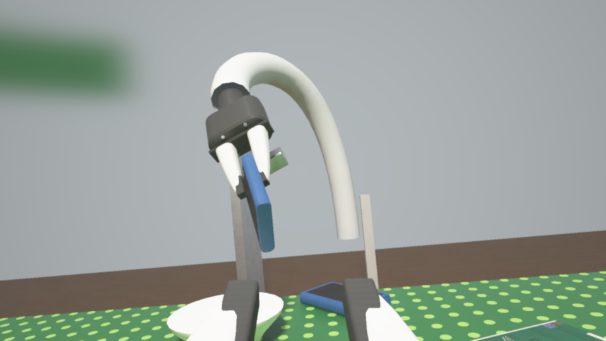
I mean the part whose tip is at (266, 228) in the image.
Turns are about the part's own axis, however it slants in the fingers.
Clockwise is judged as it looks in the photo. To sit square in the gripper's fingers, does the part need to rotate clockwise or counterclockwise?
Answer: counterclockwise
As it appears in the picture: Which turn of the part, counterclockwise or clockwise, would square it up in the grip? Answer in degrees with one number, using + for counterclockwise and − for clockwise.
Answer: 25.3
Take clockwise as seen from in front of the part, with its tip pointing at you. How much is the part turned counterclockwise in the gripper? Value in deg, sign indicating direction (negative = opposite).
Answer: -25.3
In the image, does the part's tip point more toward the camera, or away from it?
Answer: toward
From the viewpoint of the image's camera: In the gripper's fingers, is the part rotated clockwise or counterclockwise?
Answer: clockwise
